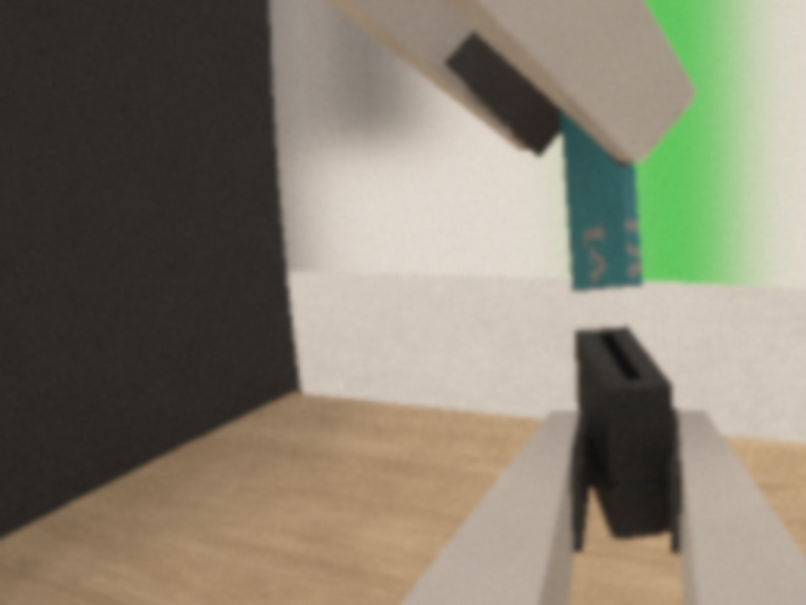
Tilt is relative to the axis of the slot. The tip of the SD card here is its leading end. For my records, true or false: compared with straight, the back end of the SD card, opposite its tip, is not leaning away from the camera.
False
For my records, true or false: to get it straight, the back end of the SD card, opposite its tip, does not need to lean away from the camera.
True
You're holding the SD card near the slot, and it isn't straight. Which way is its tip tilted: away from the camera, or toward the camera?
toward
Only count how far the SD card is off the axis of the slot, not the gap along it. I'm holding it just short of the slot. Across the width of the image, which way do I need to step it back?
To the right.
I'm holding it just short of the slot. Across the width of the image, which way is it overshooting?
To the left.
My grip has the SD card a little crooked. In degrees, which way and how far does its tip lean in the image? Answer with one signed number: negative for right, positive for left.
-3°
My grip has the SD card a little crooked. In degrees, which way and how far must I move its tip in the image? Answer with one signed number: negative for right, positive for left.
3°
